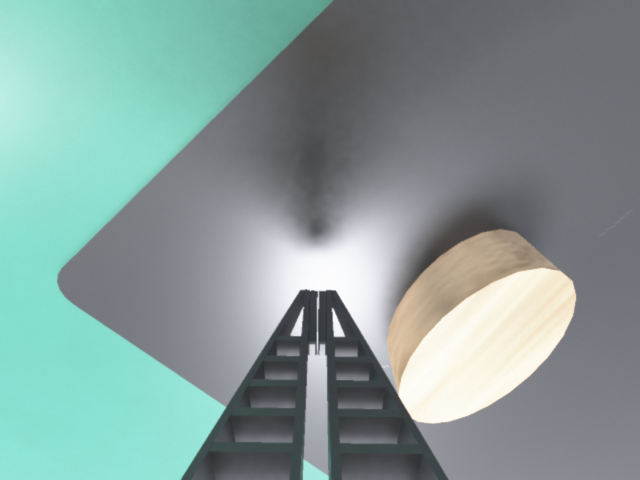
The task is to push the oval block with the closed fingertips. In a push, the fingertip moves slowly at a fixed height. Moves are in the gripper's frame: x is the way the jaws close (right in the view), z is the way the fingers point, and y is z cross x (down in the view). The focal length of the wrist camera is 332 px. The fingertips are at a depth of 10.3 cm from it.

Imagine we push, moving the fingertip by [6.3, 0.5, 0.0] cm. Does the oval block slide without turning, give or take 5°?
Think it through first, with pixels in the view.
The push goes from [318, 295] to [516, 309].
In the view, it goes mostly right.
The center of mass is at [464, 331]. Projected to the push's height, it's at [468, 338].
The push's line passes above the center of mass.
Pushing right, above the center of mass, turns it clockwise.
Answer: No.
